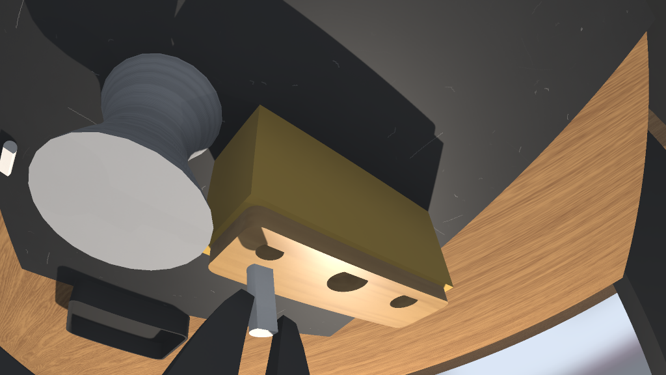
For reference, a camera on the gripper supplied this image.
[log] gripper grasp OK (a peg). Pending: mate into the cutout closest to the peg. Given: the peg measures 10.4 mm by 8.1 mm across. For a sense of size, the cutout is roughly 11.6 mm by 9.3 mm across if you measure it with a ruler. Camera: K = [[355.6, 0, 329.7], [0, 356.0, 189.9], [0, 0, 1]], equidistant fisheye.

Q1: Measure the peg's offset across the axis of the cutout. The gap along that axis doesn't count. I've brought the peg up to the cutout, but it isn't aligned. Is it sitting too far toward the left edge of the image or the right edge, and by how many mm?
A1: The left edge, 4 mm
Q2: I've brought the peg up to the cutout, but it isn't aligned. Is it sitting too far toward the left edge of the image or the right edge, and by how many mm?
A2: The left edge, 4 mm
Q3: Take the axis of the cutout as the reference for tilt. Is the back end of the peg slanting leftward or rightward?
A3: It slants rightward.
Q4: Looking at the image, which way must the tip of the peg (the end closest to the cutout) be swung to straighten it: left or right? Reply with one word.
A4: right
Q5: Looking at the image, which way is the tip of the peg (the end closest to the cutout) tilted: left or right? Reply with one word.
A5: left
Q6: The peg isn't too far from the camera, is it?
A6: Yes, it is.
